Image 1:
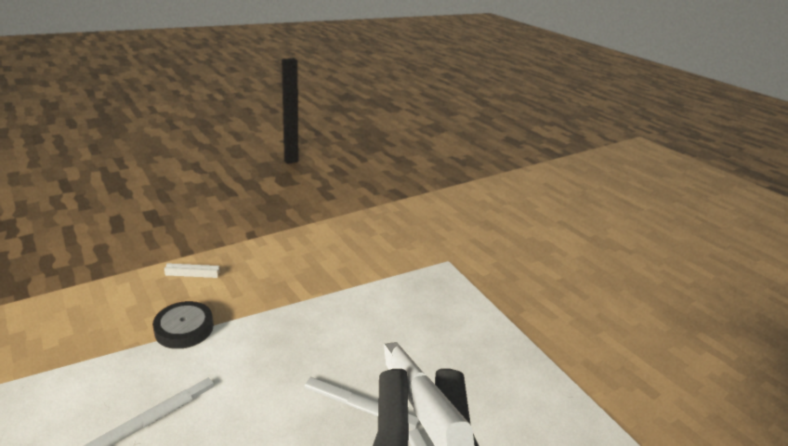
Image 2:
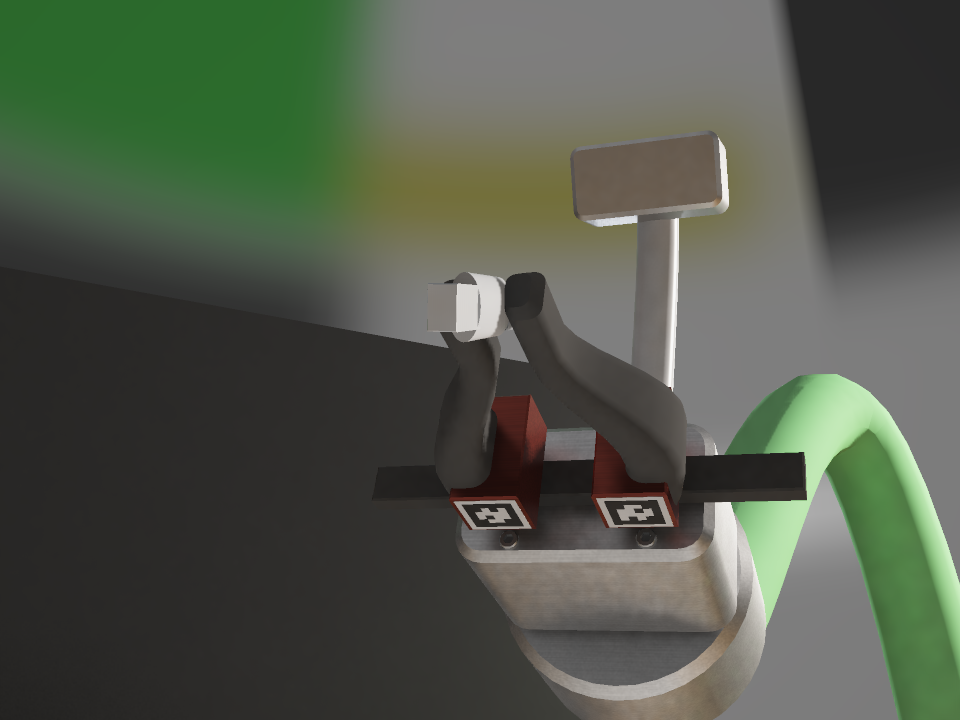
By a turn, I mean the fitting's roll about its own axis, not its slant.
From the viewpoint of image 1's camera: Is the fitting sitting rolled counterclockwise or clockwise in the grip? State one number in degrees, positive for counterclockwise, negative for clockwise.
6
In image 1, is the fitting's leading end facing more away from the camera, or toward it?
Away
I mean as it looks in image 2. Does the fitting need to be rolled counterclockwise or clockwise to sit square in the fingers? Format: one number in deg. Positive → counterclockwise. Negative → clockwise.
6
